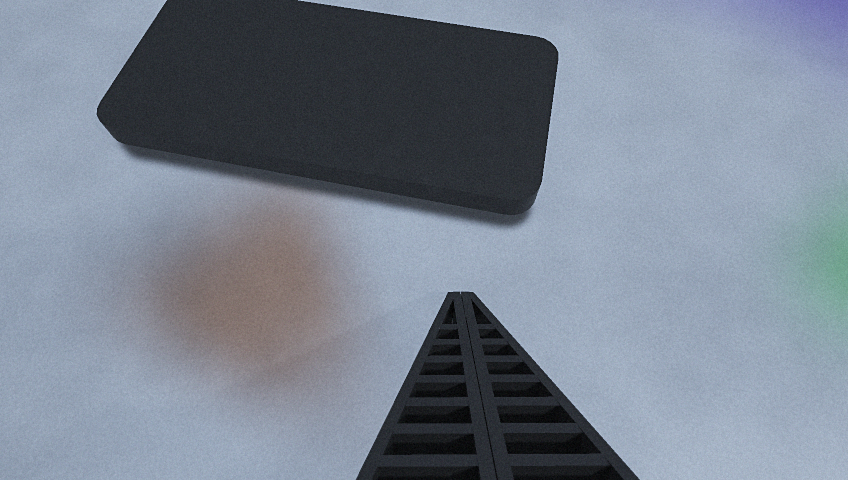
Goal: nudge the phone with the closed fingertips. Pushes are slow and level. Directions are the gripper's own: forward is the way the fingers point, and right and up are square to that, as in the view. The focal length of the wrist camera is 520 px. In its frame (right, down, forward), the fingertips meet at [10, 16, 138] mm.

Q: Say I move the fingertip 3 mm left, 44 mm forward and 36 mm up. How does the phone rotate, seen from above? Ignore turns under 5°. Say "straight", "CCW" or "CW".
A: CCW
